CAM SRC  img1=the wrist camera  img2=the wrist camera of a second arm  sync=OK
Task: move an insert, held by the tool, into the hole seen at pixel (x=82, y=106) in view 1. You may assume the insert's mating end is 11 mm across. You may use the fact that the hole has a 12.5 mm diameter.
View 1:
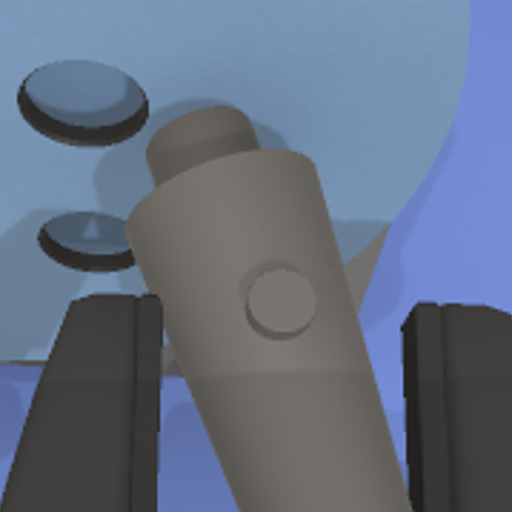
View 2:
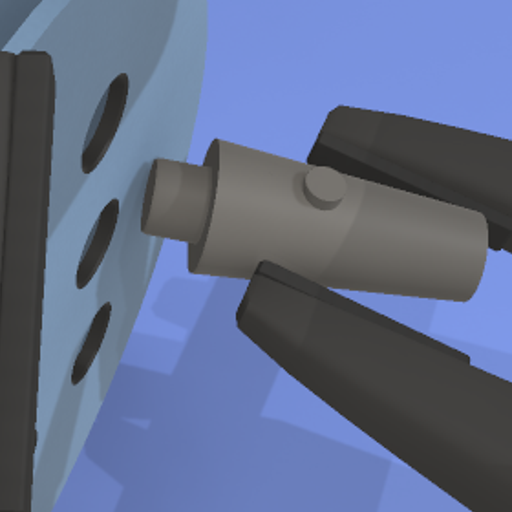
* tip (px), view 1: (196, 137)
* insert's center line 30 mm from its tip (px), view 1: (293, 416)
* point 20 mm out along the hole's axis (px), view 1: (60, 274)
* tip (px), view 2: (148, 195)
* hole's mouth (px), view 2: (97, 243)
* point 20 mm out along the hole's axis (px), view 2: (233, 301)
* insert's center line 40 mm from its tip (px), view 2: (425, 248)
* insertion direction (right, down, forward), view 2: [-0.88, -0.36, 0.30]
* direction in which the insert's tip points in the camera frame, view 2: [-0.98, -0.19, -0.03]
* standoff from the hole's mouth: 2.3 mm
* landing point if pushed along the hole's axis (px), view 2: (133, 189)
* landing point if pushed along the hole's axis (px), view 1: (198, 118)
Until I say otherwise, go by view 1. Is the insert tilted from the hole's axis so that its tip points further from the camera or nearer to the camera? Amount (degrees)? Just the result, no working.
nearer, 7 degrees
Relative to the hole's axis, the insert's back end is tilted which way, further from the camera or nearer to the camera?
further
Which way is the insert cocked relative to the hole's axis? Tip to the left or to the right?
left
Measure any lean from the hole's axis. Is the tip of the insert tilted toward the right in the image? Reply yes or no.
no
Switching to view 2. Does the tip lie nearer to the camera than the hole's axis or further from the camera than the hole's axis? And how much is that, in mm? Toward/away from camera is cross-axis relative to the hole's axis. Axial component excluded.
further, 7.6 mm
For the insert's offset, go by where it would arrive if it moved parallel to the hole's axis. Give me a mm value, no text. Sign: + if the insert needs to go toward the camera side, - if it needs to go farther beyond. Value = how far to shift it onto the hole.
7.6
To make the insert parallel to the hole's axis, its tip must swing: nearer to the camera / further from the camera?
further
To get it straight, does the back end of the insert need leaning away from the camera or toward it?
Toward the camera
